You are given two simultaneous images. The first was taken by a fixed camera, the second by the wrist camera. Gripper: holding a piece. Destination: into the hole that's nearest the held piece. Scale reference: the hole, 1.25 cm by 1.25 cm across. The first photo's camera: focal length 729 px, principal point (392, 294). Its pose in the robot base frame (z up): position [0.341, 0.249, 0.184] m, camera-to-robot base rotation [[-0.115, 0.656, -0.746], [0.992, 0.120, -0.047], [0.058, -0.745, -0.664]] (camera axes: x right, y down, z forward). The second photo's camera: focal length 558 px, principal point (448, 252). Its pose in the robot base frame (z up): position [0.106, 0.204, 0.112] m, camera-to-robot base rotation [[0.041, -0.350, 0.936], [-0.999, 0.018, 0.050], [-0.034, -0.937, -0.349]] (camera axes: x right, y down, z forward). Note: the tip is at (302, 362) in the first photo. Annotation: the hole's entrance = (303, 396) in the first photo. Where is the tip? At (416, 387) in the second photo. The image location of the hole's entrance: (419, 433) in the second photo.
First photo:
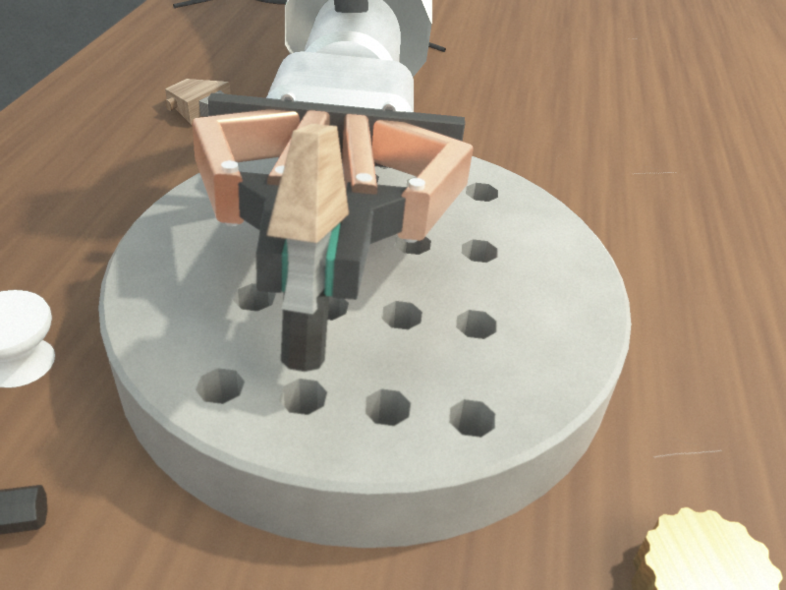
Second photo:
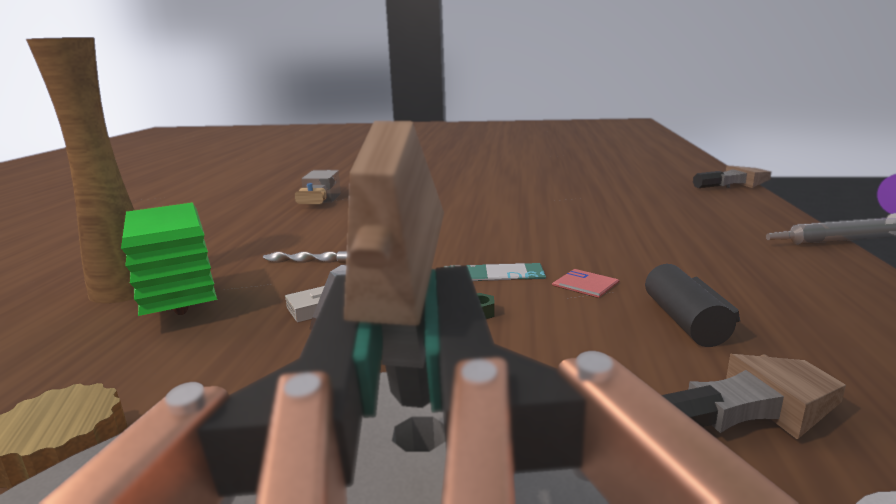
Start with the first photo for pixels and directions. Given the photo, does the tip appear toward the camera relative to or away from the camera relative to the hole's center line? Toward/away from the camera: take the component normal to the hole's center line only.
away
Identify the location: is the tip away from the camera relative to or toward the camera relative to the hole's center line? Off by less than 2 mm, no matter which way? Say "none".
none
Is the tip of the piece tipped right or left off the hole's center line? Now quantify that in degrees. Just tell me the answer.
left, 5°
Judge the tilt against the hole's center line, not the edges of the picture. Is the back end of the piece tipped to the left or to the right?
right
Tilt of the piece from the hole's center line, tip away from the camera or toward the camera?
toward
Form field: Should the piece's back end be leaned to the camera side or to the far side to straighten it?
The back end should be leaned 21° to the camera side.
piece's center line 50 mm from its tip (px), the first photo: (313, 175)
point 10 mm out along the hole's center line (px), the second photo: (417, 396)
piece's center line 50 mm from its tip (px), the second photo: (391, 206)
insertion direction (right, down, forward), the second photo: [0.03, 0.94, 0.35]
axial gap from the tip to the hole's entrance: 13.0 mm
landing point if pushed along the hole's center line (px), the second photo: (419, 435)
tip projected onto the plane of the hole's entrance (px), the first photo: (303, 394)
